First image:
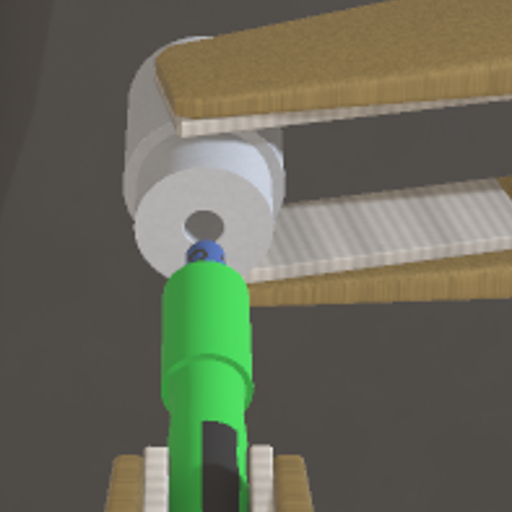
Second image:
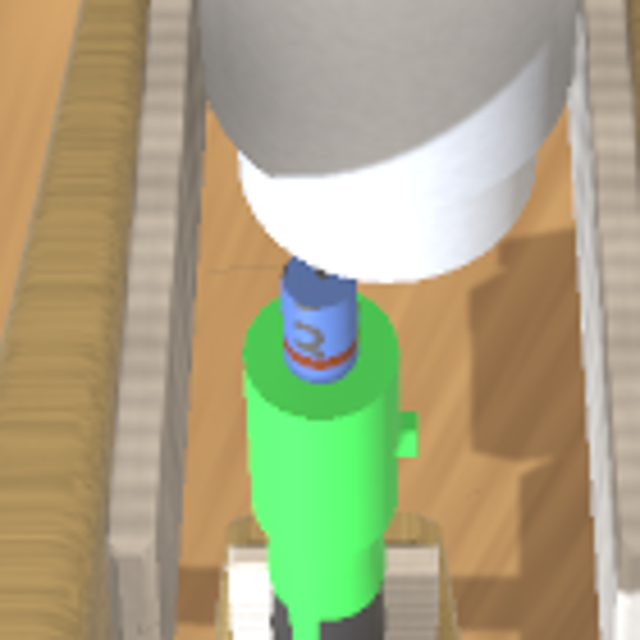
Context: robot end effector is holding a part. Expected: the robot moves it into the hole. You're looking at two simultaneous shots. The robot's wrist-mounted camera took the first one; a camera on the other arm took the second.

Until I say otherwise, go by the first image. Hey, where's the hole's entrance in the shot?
(204, 227)
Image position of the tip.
(205, 256)
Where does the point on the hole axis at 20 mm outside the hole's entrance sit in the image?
(204, 333)
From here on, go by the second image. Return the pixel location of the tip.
(319, 277)
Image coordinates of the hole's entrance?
(387, 155)
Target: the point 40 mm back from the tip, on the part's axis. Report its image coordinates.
(328, 624)
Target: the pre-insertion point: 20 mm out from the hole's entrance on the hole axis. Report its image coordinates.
(387, 358)
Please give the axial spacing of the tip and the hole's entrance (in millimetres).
11.4 mm
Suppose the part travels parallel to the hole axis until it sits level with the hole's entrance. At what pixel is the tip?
(315, 157)
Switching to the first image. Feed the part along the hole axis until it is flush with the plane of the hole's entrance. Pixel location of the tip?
(205, 199)
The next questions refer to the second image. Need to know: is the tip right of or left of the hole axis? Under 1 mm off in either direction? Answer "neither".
left
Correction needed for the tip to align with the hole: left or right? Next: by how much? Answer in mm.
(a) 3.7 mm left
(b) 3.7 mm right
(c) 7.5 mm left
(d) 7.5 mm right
b
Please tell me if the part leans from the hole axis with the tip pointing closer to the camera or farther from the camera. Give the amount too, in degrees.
0 degrees
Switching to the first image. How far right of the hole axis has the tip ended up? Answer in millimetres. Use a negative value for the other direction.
0.1
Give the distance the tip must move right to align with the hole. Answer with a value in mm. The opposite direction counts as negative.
-0.1
